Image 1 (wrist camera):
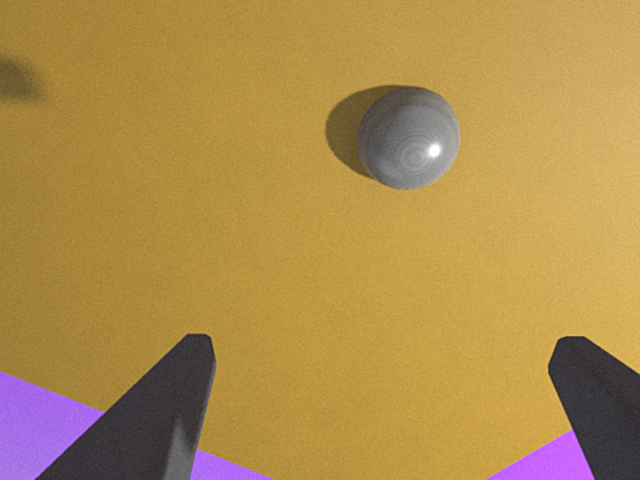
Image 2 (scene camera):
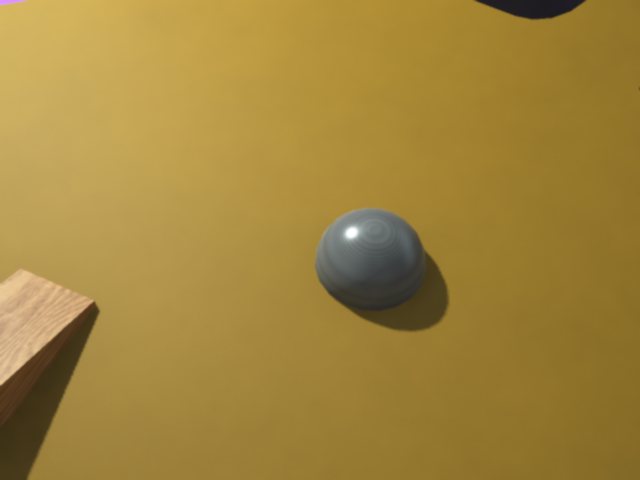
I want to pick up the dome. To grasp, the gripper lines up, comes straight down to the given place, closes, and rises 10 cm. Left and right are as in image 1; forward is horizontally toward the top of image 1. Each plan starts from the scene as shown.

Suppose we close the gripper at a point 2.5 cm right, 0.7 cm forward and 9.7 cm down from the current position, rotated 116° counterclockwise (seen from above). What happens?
It slips out of the fingers as they lift.

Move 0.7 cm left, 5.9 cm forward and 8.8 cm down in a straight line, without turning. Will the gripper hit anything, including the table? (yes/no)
no
